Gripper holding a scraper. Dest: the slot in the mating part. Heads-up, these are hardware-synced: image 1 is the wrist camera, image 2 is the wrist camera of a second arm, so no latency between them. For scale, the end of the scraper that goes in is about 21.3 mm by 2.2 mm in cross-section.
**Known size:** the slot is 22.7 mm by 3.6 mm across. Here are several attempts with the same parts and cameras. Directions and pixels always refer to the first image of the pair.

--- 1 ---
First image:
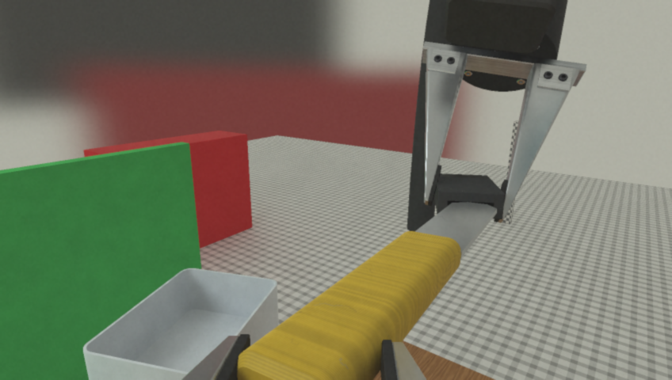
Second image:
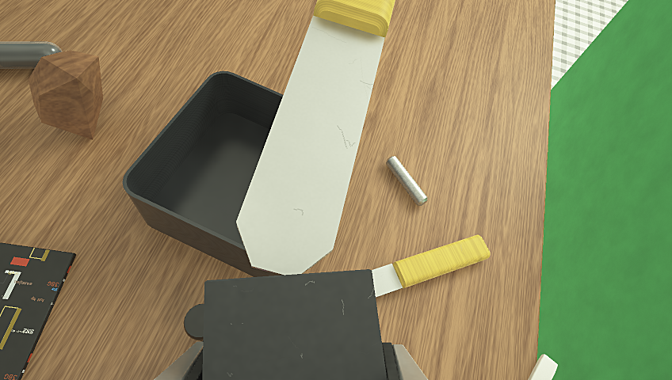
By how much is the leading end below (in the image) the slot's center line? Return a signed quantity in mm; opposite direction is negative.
-1
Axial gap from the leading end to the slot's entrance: 2 mm

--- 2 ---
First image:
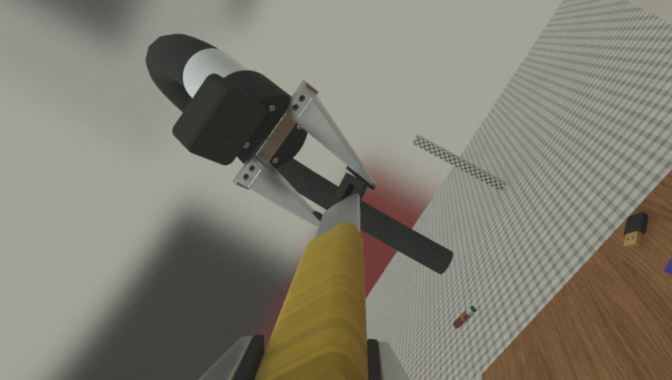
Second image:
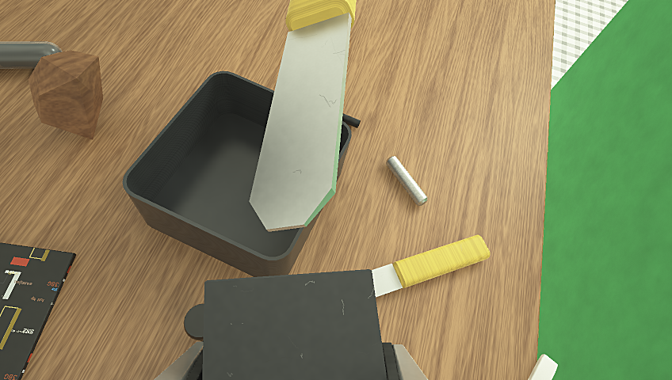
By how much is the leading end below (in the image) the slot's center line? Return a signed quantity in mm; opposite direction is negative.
0
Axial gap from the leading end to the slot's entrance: 12 mm

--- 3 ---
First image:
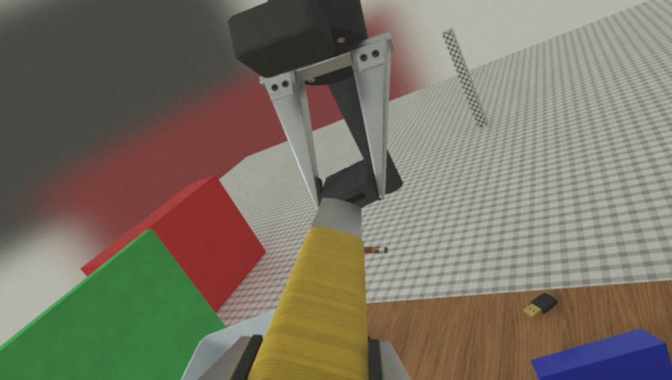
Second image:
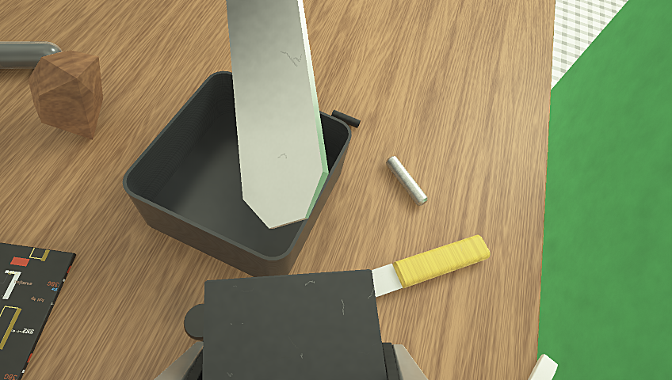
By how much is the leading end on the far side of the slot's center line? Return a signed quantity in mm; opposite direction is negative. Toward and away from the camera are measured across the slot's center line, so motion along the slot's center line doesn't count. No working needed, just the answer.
-4
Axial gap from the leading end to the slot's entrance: 11 mm
